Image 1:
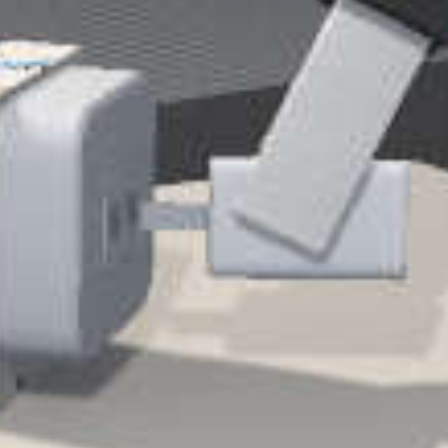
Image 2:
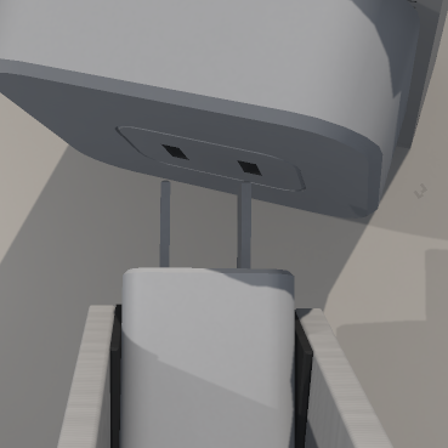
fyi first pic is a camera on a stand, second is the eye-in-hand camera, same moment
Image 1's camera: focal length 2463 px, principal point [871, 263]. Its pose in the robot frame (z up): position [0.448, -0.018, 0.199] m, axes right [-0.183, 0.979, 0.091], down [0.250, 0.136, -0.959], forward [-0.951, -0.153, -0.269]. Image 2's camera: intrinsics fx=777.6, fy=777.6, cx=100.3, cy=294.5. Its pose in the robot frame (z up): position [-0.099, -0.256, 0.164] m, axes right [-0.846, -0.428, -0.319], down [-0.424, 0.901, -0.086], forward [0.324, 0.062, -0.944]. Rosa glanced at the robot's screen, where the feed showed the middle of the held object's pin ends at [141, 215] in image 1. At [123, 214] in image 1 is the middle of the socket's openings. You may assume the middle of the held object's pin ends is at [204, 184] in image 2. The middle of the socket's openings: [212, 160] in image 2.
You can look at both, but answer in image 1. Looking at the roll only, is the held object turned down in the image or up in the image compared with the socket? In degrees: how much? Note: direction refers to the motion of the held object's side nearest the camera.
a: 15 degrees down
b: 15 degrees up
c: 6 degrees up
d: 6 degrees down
b

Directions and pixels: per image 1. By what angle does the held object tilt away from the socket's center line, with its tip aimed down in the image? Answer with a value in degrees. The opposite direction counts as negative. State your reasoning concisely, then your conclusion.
Tip at [141, 215]
50 mm back along its center line: [361, 220]
If it were straight, that would be at [357, 235]
The difference has a component of 15.7 px up in the image
At about 4.28 px/mm, that's 15.7 / 4.28 = 3.7 mm
Its back end leans asin(3.7 / 50) = 4° that way, so its tip points down in the image
=> 4

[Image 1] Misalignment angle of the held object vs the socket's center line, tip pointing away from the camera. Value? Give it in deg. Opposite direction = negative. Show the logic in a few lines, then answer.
If it were straight, the held object would be seen about 74° from end-on
It's seen about 89° from end-on
Its back end leans 89 - 74 = 15° farther from the camera, so its tip points closer to the camera
=> -15

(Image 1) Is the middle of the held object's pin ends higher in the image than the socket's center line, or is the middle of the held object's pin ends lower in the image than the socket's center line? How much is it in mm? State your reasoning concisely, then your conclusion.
Tip at [141, 215], socket at [123, 214]
Gap along the axis ≈ 4.2 mm
Pushed straight in, it lands at [123, 214]
Its miss has a component of 0.7 px up in the image
Scale that way ≈ 4.33 px/mm
Offset = 0.7 / 4.33 = 0.2 mm
=> Higher, 0.2 mm
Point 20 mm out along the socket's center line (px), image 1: [209, 222]
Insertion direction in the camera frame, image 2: [0.28, -0.96, -0.01]
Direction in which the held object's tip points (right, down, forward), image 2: [0.02, -1.00, 0.08]
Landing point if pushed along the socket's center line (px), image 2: [211, 159]
